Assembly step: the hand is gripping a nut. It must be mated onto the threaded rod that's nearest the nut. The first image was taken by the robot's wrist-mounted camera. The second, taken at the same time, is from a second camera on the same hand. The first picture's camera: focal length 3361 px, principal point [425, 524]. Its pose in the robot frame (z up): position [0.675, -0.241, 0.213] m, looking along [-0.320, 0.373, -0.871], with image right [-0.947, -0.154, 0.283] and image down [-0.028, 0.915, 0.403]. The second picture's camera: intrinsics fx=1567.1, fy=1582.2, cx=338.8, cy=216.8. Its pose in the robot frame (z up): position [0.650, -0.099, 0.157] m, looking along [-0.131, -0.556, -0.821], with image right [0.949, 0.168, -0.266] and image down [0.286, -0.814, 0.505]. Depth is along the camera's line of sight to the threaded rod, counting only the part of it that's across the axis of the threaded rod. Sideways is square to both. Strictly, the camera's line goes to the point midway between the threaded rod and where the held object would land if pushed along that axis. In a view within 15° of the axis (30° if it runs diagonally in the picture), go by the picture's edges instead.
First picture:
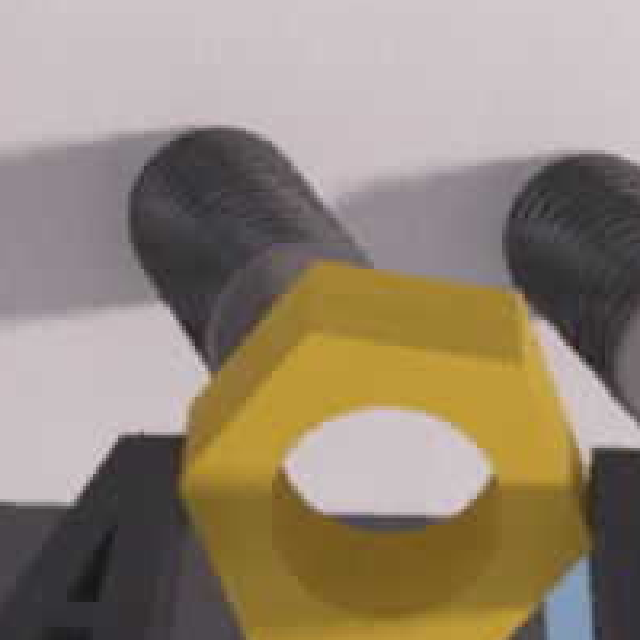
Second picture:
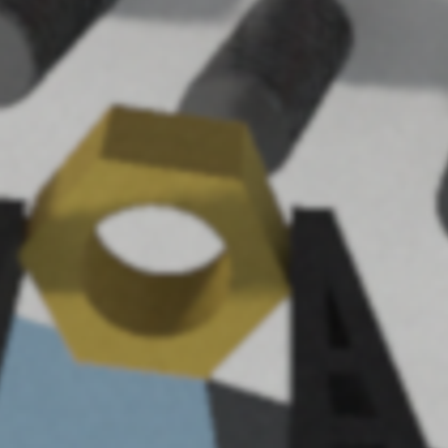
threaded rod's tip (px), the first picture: [303, 337]
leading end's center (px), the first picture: [388, 433]
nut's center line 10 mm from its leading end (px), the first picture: [386, 513]
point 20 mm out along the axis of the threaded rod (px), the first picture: [397, 469]
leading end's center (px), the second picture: [164, 210]
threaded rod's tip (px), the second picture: [231, 132]
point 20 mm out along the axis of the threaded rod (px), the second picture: [153, 244]
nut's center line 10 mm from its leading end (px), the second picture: [155, 273]
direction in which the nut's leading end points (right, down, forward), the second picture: [-0.02, -0.50, 0.86]
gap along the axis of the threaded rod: 14.9 mm
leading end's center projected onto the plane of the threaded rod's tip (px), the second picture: [221, 130]
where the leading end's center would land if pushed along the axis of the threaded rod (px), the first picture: [319, 337]

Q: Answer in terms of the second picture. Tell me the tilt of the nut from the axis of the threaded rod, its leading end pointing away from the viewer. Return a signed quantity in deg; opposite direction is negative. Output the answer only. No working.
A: +10

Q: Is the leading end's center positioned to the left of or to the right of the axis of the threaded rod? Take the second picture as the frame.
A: left

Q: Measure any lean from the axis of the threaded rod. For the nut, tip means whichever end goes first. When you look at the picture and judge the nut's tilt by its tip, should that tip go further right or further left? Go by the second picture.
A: The tip should go further right.

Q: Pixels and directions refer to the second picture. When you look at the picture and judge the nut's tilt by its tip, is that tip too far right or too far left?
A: The tip is too far left.

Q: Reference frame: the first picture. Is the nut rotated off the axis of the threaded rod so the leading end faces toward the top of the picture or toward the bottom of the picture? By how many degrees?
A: 2 degrees up
